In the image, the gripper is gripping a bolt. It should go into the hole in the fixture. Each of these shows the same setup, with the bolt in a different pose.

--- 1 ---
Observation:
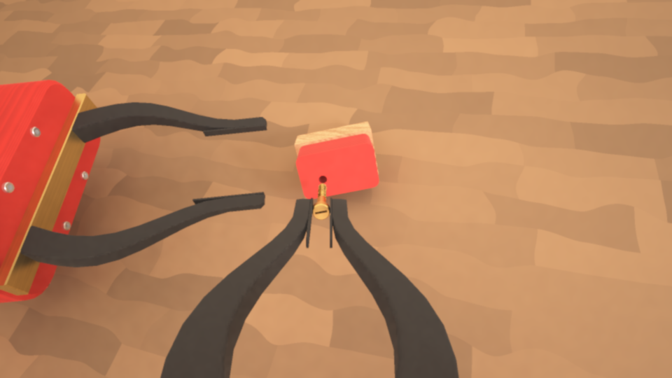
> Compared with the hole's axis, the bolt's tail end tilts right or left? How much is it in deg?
0°

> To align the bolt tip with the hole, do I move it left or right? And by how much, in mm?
0 mm
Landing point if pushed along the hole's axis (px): [322, 179]

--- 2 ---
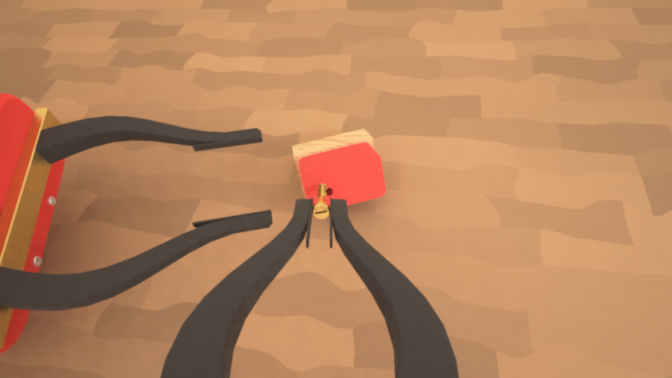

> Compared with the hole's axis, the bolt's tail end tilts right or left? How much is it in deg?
8° left

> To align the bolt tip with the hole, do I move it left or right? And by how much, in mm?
2 mm right
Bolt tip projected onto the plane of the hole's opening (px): [322, 186]

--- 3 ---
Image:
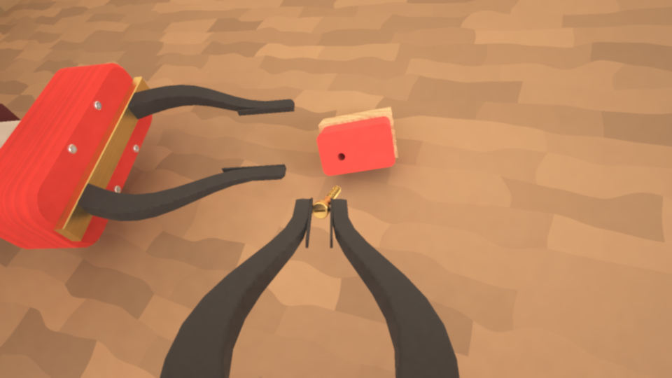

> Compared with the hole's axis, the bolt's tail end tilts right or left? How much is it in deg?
9° left

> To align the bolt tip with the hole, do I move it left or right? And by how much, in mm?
4 mm left
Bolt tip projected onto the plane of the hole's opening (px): [342, 172]

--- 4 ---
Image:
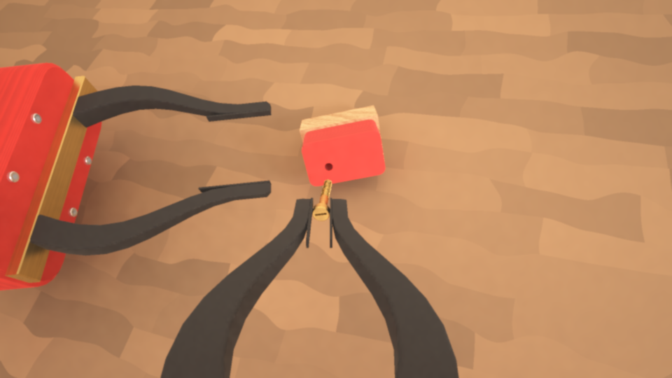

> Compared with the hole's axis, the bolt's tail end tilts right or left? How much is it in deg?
6° left

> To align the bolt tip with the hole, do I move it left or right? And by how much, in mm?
0 mm
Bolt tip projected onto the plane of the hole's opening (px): [328, 172]

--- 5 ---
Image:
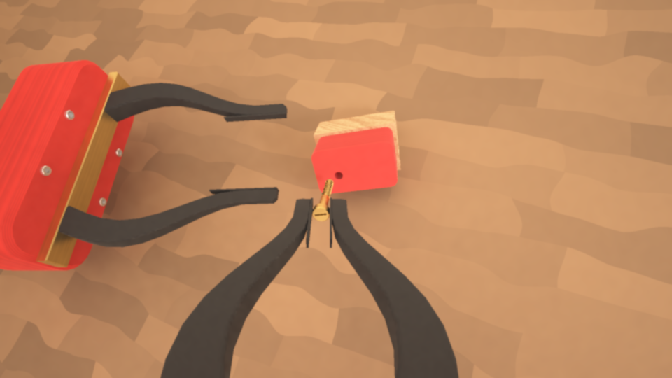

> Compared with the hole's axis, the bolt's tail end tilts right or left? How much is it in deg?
1° right

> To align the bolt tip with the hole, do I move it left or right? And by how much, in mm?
3 mm right
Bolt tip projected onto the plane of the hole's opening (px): [331, 175]

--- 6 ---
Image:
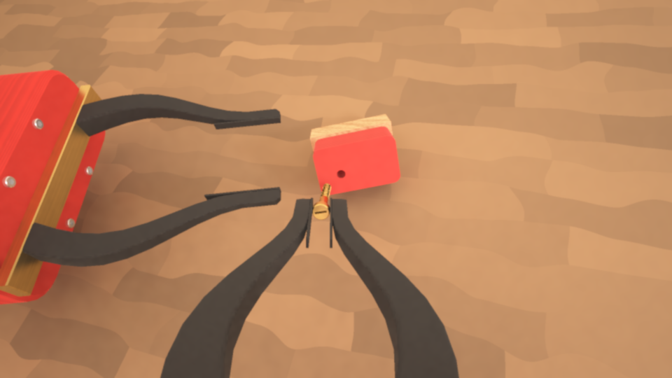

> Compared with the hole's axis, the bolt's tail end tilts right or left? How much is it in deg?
5° left

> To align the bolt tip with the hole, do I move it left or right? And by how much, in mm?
7 mm right
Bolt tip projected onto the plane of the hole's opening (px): [327, 185]
